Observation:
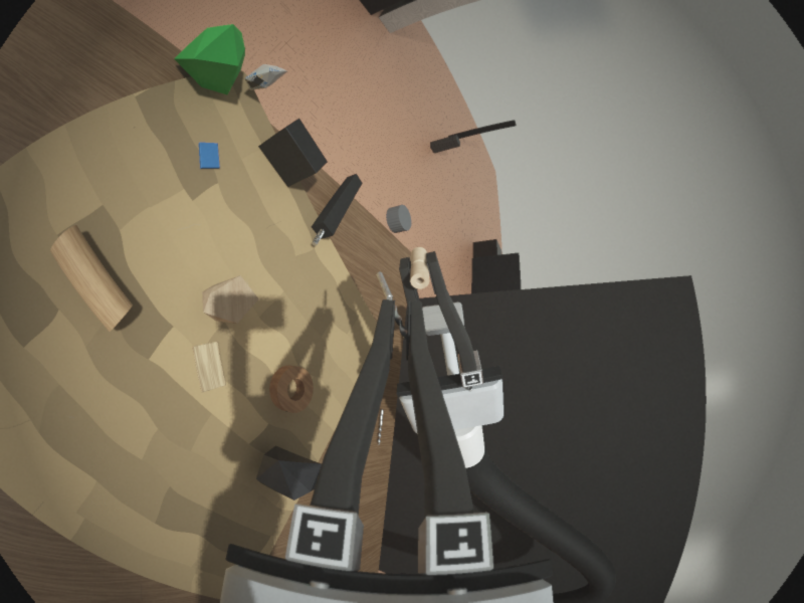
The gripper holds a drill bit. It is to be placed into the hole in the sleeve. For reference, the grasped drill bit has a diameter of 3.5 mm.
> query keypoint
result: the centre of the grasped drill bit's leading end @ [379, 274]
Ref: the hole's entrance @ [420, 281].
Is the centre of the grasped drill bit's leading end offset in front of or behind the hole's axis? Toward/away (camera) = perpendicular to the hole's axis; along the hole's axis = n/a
in front
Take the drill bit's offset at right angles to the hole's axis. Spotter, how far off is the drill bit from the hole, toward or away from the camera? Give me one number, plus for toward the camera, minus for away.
+3.5 mm
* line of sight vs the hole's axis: 34°
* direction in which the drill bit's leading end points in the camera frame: [-0.29, -0.61, 0.74]
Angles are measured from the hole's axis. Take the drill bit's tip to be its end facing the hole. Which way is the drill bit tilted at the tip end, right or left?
Left
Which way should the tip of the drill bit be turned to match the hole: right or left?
Right
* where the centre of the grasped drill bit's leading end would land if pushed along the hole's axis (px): [379, 273]
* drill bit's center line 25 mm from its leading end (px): [390, 300]
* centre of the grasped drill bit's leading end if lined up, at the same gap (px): [420, 281]
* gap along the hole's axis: 0.6 mm
